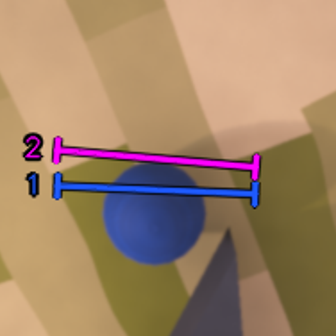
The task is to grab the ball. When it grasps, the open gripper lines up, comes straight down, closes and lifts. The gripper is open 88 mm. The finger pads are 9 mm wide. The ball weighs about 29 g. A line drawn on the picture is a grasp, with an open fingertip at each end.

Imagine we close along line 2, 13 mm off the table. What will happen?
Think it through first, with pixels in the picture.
Open fingertips: (57, 150) and (255, 167)
Way in: clear.
The fingers overlap it by 23 mm from their tips.
They only catch its edge, so the first finger pushes it aside.
Answer: A finger catches its edge, and pushes it aside.
